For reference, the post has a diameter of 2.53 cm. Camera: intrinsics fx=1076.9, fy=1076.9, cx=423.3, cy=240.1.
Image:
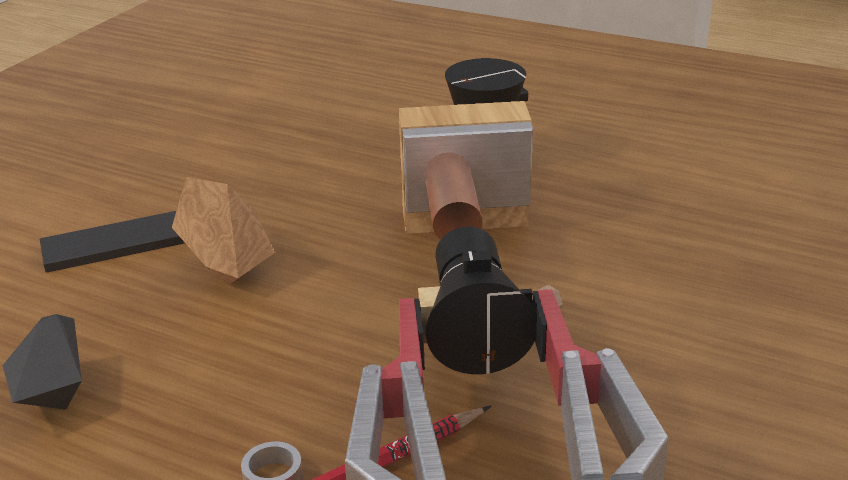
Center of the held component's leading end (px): [466, 252]
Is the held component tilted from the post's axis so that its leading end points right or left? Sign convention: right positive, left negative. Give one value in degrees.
0
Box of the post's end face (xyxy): [432, 202, 482, 244]
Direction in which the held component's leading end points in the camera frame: [-0.08, -0.53, 0.85]
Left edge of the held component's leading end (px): [435, 258]
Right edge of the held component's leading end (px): [496, 246]
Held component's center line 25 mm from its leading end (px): [472, 281]
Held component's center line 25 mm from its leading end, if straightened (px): [471, 281]
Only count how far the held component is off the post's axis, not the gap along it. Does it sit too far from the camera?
Yes.
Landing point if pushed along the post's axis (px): [460, 226]
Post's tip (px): [457, 223]
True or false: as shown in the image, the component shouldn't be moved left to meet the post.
False
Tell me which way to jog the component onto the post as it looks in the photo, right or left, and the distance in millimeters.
Left, 1.2 millimeters
